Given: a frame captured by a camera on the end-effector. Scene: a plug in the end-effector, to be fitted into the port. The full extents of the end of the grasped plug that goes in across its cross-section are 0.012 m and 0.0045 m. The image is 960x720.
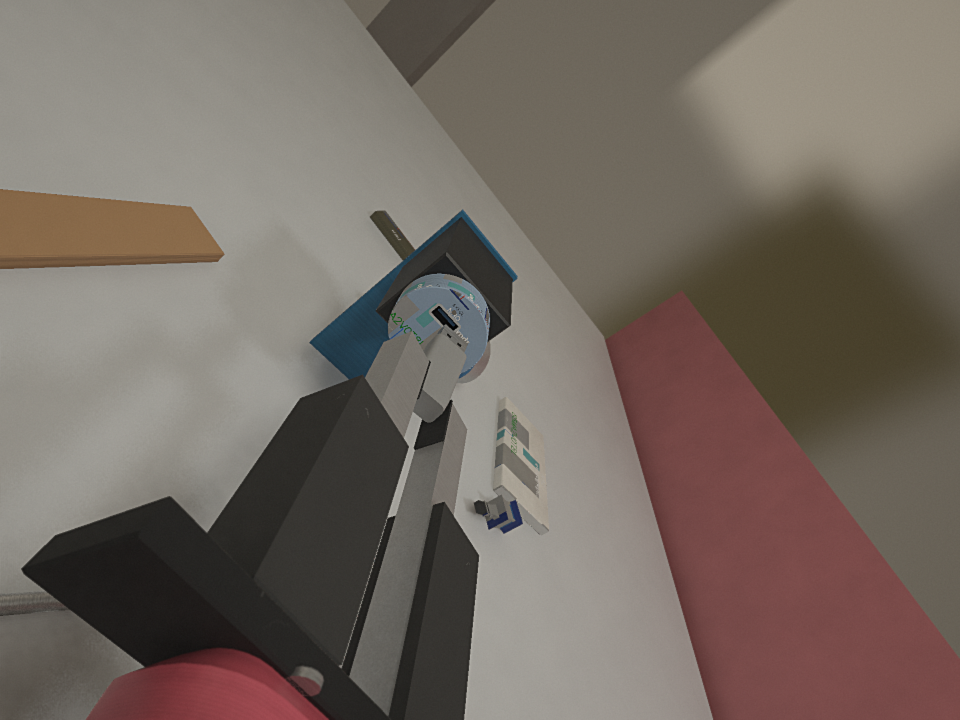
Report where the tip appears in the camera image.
(453, 337)
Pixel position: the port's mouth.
(444, 319)
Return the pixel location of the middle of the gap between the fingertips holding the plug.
(428, 385)
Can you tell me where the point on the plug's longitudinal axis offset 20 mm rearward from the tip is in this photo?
(442, 361)
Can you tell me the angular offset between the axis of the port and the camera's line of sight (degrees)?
26
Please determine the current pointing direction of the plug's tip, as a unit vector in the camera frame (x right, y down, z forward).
[0.16, -0.49, 0.86]
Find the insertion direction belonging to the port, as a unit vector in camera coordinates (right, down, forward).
[0.06, -0.51, 0.86]
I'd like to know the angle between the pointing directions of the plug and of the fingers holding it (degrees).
5
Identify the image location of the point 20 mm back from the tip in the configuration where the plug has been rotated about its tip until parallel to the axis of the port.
(447, 362)
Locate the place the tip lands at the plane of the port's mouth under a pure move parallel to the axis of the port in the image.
(456, 324)
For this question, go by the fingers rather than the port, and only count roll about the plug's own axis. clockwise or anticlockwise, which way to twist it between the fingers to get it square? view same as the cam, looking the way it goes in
clockwise
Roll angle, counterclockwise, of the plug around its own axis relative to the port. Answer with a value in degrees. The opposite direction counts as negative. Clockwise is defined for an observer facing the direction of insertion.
8
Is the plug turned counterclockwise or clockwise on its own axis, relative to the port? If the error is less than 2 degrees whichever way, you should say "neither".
Counterclockwise
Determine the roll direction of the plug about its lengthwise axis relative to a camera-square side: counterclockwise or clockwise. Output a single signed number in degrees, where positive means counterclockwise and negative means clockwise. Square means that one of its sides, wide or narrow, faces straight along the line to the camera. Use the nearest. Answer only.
-18
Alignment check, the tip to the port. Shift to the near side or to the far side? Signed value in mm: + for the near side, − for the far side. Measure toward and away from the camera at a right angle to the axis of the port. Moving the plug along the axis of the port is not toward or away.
0.5
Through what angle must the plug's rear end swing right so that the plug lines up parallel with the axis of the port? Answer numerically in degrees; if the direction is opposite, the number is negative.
5
